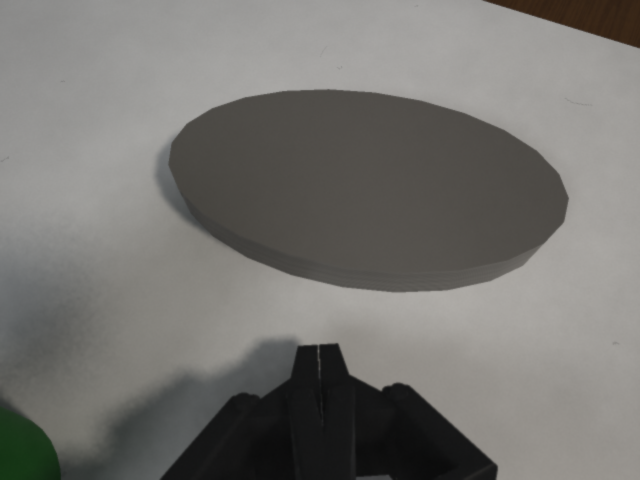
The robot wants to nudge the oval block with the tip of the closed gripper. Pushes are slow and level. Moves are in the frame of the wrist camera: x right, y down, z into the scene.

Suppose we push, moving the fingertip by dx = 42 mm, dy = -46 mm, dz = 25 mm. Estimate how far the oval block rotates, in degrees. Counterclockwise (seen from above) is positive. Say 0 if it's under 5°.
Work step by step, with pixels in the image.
The push goes from (319, 374) to (428, 233).
In the image, it goes mostly up.
The center of mass is at (359, 183). Projected to the push's height, it's at (360, 176).
The push's line passes right of the center of mass.
Pushing up, right of the center of mass, turns it counterclockwise.
Answer: 18

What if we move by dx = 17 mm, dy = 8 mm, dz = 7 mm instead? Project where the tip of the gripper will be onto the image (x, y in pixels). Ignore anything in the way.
(368, 390)

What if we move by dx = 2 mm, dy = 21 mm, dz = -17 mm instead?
(326, 466)

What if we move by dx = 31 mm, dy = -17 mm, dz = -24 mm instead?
(435, 340)
